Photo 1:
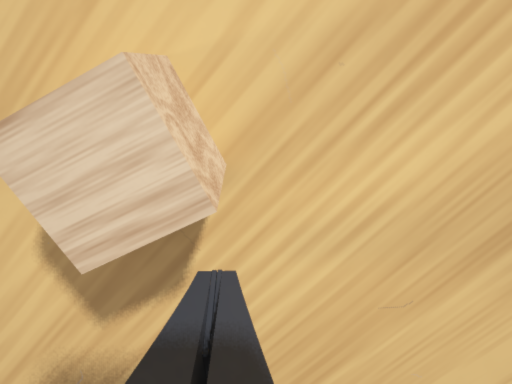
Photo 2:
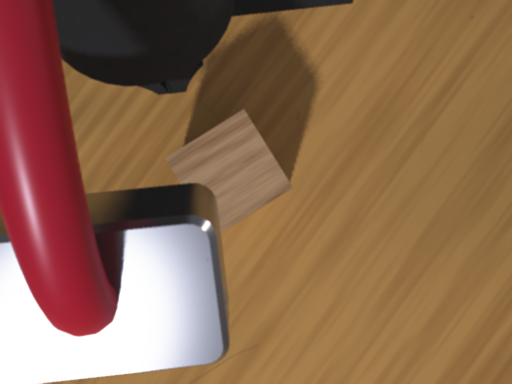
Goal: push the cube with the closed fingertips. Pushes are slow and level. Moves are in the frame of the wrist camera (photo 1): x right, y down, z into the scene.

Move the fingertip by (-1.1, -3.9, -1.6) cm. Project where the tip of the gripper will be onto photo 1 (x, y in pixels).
(170, 151)

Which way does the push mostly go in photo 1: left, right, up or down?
up

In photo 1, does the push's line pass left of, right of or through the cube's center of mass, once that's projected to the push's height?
Right of it

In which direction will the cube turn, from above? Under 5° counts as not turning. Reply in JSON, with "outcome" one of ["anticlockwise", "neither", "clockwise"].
{"outcome": "anticlockwise"}
